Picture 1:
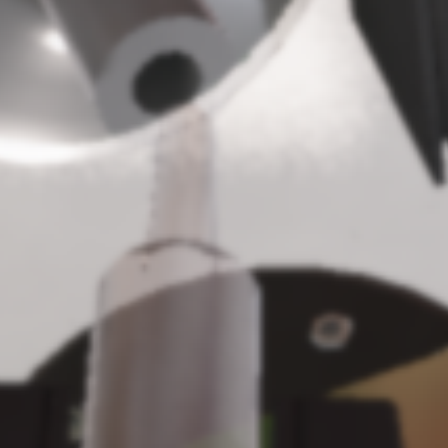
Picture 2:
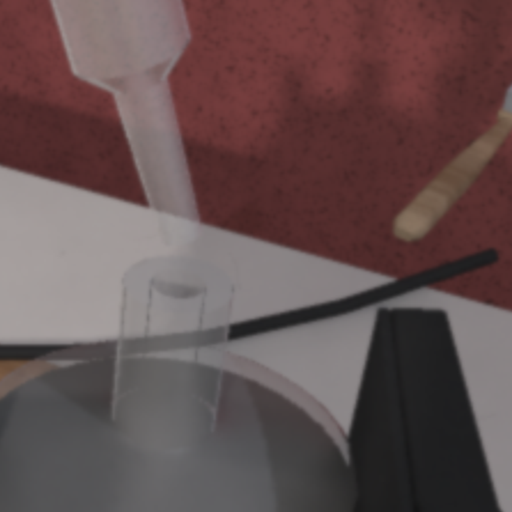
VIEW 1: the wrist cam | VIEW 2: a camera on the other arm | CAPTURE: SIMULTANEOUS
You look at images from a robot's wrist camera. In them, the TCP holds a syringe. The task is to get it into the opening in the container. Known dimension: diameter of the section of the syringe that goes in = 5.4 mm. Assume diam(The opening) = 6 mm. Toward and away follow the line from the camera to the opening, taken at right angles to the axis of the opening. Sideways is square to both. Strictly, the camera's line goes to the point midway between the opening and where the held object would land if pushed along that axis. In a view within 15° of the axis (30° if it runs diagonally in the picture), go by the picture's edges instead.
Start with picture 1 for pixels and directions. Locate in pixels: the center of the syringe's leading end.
[186, 126]
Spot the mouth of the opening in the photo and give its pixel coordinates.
[166, 83]
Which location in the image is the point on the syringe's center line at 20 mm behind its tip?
[177, 299]
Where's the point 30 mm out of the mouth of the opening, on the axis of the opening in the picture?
[292, 312]
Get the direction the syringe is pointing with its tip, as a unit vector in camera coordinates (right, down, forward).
[0.10, -0.74, 0.66]
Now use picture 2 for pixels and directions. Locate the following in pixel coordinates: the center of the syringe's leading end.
[181, 235]
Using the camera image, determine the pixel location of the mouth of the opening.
[178, 283]
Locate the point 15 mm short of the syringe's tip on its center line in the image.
[145, 103]
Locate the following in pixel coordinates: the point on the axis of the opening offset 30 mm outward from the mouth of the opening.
[209, 9]
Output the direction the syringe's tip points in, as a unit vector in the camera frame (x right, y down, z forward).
[0.30, 0.81, 0.50]
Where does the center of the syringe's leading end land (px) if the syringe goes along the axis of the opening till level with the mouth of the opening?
[176, 283]
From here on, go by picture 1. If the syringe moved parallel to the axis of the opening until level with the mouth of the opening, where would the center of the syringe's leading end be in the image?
[164, 85]
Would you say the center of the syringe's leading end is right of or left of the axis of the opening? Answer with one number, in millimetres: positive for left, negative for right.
0.2
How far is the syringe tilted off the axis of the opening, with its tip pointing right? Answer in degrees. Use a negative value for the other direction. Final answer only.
19
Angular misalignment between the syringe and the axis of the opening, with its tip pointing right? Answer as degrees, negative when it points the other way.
19
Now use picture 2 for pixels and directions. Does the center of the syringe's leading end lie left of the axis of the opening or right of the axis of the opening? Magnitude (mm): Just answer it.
0.2 mm left
